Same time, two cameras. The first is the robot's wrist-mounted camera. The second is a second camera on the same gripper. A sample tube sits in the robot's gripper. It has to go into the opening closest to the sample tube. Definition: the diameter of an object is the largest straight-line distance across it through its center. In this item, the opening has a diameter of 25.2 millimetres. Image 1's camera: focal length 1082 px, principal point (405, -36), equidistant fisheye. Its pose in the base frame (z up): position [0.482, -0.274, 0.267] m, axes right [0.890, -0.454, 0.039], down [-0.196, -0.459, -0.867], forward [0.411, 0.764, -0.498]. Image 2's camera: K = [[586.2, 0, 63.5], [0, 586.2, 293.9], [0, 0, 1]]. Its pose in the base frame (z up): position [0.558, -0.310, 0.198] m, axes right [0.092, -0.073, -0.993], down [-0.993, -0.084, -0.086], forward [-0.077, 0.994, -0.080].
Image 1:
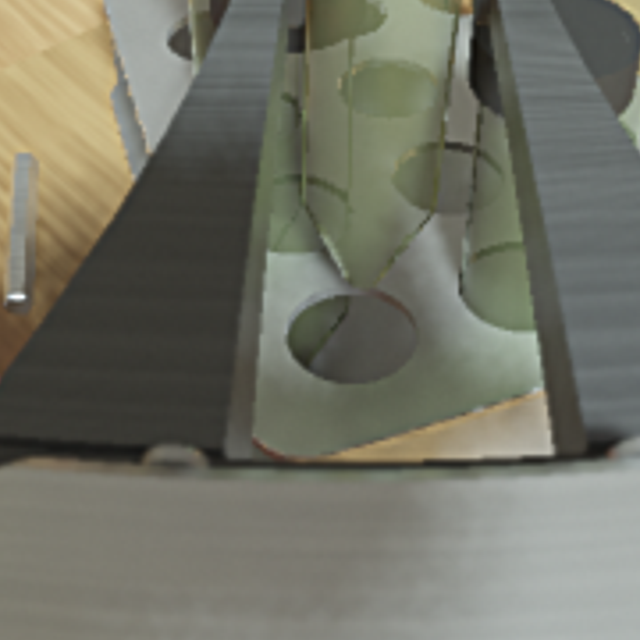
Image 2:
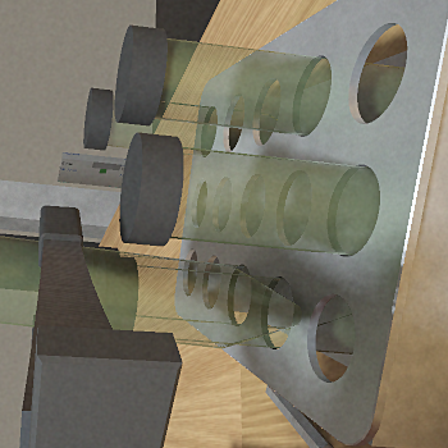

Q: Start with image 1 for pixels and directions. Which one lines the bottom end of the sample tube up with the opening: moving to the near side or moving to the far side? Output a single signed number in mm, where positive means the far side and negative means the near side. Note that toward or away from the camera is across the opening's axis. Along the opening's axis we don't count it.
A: -8
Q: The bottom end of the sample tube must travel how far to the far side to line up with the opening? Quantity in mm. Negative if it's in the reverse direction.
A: -8
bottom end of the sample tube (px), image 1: (362, 278)
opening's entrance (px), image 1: (351, 333)
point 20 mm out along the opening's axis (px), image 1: (352, 260)
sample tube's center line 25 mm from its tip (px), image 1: (370, 180)
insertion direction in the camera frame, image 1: [-0.04, 0.87, 0.50]
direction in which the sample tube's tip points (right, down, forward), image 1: [-0.08, 0.87, 0.49]
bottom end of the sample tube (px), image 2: (296, 315)
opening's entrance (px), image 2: (329, 338)
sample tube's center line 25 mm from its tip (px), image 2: (214, 305)
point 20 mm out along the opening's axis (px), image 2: (261, 332)
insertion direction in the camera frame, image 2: [0.99, 0.09, 0.08]
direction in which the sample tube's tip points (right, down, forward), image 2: [0.99, 0.12, 0.10]
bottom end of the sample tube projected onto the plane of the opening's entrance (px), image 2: (320, 317)
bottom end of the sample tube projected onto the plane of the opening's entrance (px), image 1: (362, 304)
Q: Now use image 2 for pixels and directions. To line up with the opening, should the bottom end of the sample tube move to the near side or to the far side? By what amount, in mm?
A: 5 mm to the near side
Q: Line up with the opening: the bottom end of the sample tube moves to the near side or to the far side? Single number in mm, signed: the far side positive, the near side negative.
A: -5
